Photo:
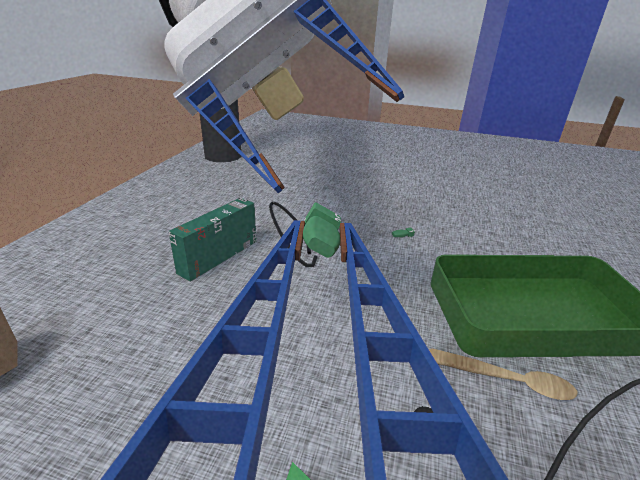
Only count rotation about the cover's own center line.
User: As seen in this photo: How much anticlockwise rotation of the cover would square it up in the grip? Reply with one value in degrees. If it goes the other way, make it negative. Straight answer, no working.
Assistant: +28
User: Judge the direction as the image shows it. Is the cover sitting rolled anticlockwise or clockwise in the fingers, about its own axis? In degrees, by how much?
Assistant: 28 degrees clockwise
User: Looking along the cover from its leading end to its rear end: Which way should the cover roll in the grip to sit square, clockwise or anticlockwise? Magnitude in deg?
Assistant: 28 degrees clockwise
